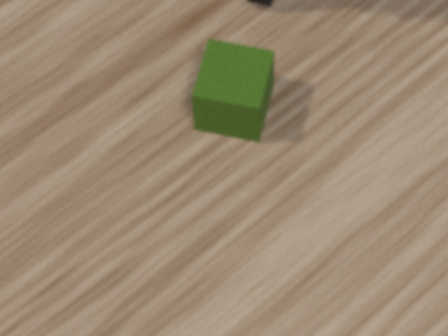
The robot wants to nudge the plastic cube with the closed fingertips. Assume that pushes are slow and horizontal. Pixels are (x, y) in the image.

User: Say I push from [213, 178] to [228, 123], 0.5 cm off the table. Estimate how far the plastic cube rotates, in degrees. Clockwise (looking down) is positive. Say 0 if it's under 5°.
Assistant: 0
